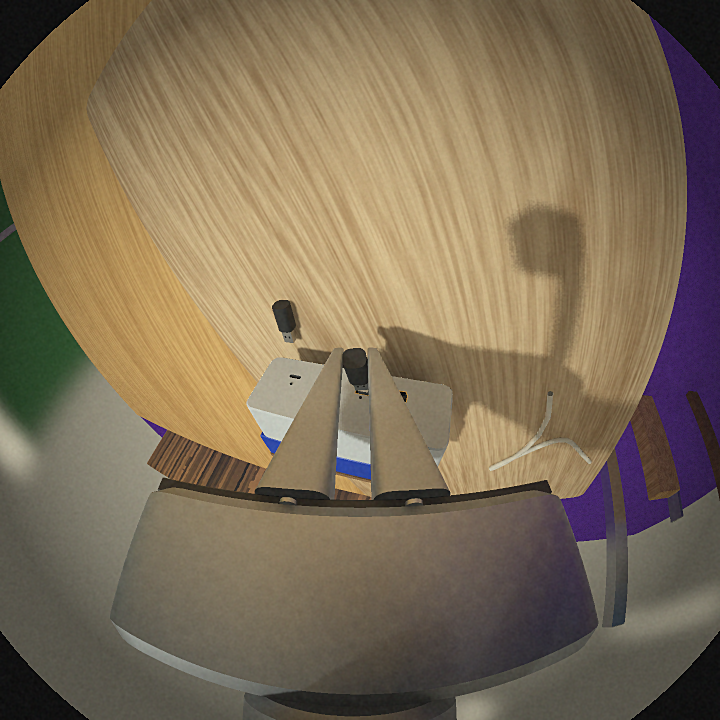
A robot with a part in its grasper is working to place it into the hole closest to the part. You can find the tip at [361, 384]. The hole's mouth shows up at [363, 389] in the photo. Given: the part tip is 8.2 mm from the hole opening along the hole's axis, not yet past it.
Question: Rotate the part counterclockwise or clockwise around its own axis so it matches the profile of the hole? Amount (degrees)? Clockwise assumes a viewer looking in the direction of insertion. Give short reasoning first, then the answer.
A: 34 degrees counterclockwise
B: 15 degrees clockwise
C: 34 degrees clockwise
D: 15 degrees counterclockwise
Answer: Across its tip, its midline runs from [355, 385] to [368, 384]
Matched to the hole, that would run from [355, 383] to [368, 385]
So it's rolled about 15° counterclockwise
=> B

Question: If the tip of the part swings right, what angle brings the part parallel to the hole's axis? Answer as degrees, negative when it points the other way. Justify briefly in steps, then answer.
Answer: Tip at [361, 384]
30 mm back along its center line: [355, 361]
If it were straight, that would be at [359, 349]
The difference has a component of 5.0 px left
At about 1.89 px/mm, that's 5.0 / 1.89 = 2.6 mm
Its tail end leans asin(2.6 / 30) = 5° that way, so its tip points right
=> -5

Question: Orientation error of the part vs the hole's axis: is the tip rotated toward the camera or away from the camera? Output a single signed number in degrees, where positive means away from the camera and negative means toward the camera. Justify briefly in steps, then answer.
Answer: If it were straight, the part would be seen about 40° from end-on
It's seen about 25° from end-on
Its tail end leans 40 - 25 = 15° toward the camera, so its tip points away from the camera
=> 15

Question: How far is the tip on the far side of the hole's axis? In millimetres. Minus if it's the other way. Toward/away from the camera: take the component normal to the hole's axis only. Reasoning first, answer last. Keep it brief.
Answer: Tip at [361, 384], hole at [363, 389]
Gap along the axis ≈ 8.2 mm
Pushed straight in, it lands at [362, 393]
Its miss has a component of 3.4 px toward the camera
Scale that way ≈ 1.22 px/mm
Offset = 3.4 / 1.22 = 2.8 mm
=> -2.8
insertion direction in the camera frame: [0.05, 0.70, 0.71]
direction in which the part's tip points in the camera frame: [0.12, 0.49, 0.86]
